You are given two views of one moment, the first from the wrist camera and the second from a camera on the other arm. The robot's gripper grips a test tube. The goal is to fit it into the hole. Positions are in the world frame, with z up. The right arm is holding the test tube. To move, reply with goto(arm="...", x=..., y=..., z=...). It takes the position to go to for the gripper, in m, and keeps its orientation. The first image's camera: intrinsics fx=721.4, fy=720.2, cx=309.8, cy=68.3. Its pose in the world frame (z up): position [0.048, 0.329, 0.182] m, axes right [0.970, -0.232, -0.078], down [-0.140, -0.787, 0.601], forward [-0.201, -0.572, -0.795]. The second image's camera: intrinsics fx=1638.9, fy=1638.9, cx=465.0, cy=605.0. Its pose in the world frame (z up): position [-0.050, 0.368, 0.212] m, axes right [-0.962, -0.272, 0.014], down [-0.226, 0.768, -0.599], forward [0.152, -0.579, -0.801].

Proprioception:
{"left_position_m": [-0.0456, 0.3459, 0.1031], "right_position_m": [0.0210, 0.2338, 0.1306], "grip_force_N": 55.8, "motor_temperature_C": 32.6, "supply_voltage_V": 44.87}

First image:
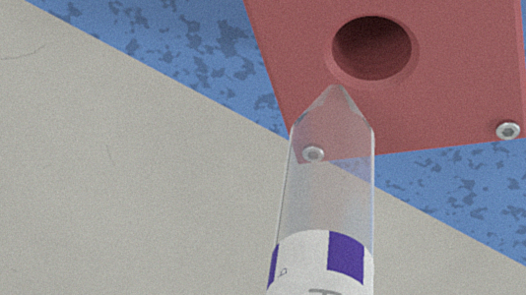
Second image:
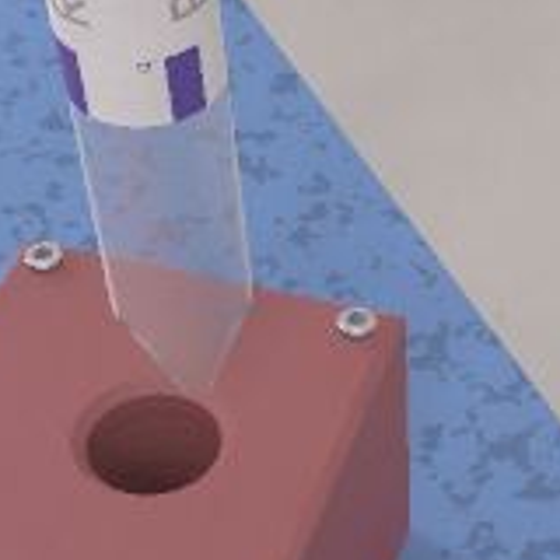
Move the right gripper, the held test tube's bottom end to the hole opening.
goto(arm="right", x=0.0287, y=0.2342, z=0.1189)
